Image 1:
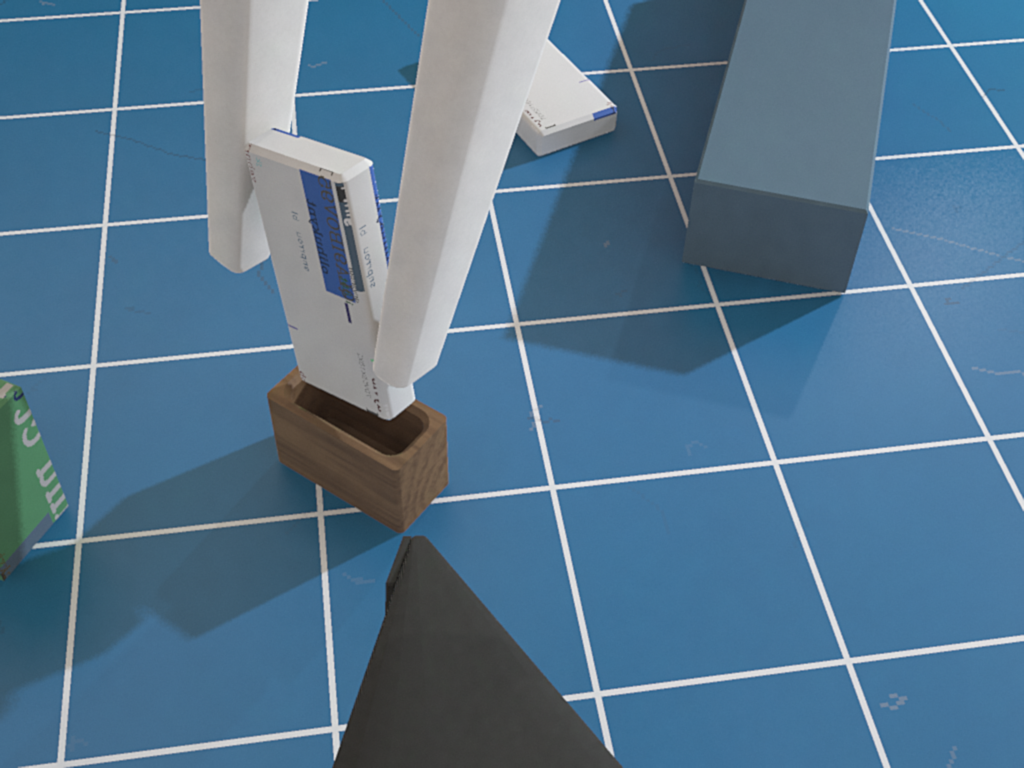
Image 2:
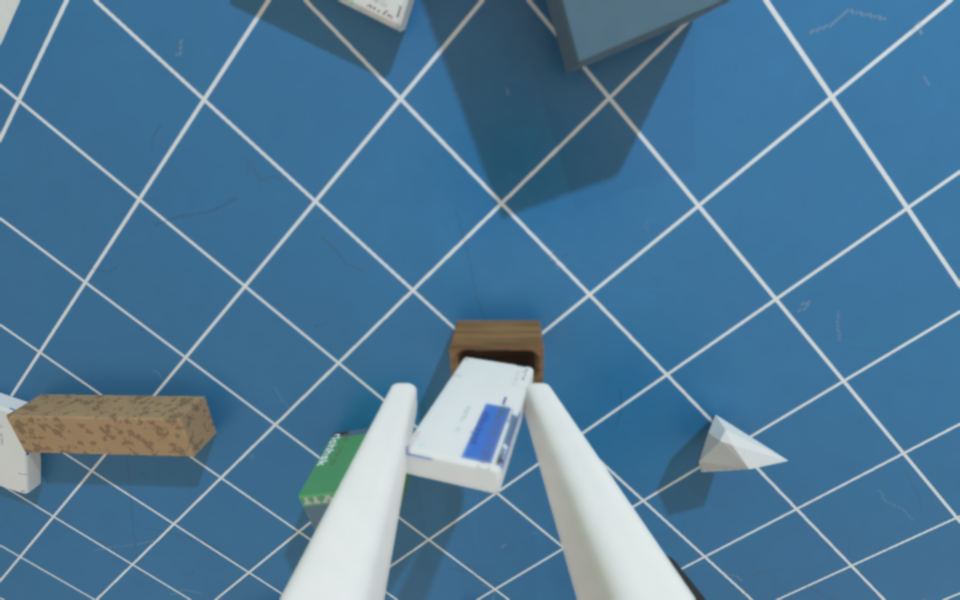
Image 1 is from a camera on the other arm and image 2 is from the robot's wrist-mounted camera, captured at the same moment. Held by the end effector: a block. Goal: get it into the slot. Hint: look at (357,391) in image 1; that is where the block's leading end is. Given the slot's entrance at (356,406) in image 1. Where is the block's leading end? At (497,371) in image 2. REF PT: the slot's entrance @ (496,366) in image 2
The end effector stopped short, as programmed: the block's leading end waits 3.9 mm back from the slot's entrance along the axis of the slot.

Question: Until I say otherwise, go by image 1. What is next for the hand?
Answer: Swing the block's back end 5° right and 11° towards the camera, pivoting on its leading end. Turn it 4° counterclockwise, as seen from its back end. Then guide it straight in.
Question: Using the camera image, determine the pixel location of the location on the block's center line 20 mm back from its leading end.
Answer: (337,297)
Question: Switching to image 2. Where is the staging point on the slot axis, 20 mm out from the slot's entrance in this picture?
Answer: (494,403)
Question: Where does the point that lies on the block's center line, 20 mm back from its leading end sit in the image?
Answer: (481,405)
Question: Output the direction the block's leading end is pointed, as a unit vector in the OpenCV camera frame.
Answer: [0.26, -0.31, 0.92]
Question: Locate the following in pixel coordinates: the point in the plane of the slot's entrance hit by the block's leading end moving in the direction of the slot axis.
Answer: (498,365)
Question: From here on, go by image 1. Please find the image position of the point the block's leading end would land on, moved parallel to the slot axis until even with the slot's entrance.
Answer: (359,406)
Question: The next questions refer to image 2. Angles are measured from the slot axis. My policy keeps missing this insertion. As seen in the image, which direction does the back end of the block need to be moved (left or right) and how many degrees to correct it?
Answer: Right, 11 degrees
